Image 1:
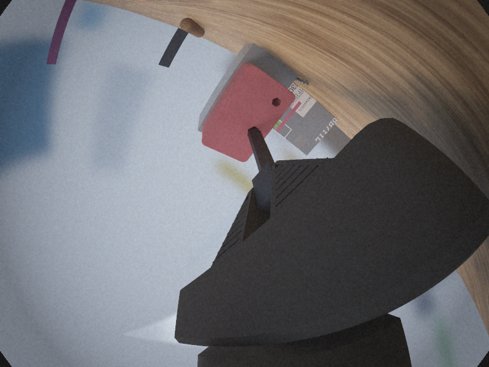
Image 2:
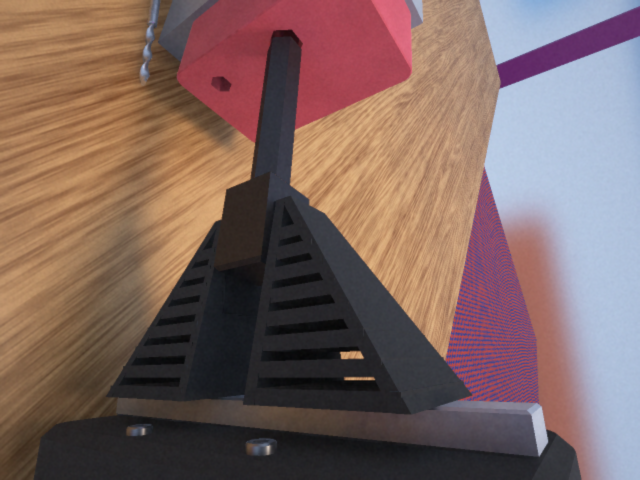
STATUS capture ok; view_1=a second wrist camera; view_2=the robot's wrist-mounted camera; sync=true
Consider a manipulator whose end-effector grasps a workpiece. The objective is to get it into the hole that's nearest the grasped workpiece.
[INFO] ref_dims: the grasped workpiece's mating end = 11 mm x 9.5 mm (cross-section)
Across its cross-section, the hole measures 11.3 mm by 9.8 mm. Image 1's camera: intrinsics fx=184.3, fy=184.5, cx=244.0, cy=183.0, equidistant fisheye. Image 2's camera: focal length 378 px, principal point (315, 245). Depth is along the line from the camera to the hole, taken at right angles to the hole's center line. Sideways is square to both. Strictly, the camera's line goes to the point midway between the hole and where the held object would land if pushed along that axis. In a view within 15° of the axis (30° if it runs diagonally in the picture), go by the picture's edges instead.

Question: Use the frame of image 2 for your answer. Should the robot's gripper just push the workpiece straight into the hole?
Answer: Yes. It's lined up and straight, so guide it straight in.
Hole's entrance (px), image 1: (253, 132)
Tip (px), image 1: (254, 133)
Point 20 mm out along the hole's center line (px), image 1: (259, 144)
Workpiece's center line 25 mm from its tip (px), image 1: (260, 150)
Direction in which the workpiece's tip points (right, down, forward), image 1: [-0.13, -0.67, 0.73]
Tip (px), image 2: (284, 49)
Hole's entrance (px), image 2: (285, 44)
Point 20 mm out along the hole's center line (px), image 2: (277, 91)
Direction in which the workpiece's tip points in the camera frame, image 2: [0.05, -0.92, 0.39]
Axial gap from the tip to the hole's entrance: 2.6 mm
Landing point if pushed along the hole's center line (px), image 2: (285, 44)
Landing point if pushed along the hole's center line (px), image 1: (253, 132)
